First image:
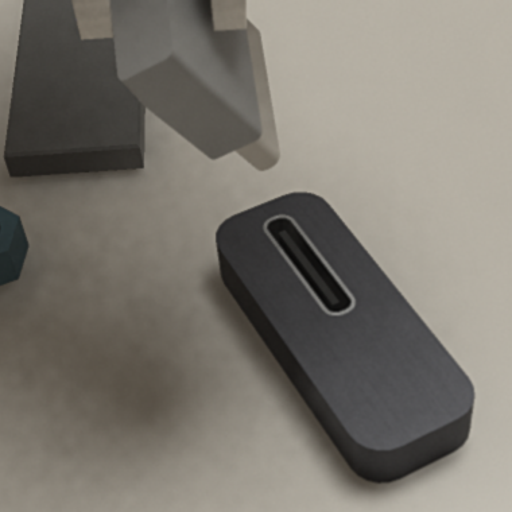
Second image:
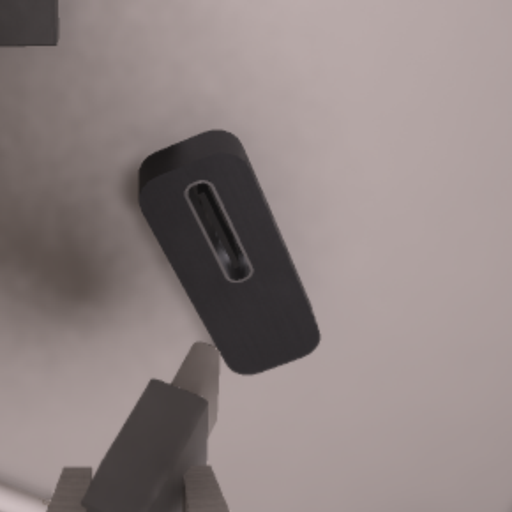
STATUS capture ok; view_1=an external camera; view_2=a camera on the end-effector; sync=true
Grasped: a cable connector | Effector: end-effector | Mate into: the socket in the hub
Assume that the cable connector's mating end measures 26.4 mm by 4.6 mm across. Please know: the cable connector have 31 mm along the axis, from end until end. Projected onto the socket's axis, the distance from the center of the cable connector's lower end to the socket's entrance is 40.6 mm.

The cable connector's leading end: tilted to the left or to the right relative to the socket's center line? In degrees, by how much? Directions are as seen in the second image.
30.5° right
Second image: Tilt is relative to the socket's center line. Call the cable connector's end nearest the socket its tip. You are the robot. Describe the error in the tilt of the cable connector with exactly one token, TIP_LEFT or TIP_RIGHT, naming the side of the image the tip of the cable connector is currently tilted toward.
TIP_RIGHT
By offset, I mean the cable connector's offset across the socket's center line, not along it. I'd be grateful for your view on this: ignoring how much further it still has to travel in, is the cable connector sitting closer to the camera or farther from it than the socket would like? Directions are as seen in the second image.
farther
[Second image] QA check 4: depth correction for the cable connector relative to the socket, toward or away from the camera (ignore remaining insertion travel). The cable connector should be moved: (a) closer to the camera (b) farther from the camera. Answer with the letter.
a
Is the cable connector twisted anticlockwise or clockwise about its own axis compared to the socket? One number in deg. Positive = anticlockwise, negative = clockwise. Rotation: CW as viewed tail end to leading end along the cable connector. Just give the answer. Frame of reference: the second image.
-24.3
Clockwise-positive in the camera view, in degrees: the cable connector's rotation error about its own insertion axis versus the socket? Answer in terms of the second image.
24.3°
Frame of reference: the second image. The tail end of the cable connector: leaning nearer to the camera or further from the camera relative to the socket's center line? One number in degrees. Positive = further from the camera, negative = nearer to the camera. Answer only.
10.8
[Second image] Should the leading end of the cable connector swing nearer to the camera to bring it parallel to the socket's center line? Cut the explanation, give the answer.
no
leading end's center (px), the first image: (258, 98)
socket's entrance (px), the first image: (308, 263)
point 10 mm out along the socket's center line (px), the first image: (305, 225)
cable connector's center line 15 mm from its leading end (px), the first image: (203, 47)
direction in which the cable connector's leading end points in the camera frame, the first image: [0.45, 0.27, 0.85]
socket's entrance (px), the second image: (220, 234)
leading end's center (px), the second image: (206, 384)
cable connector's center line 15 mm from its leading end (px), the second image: (166, 458)
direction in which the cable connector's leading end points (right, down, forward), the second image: [0.46, -0.58, 0.67]
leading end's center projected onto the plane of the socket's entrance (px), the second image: (189, 244)
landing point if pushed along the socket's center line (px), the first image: (274, 275)
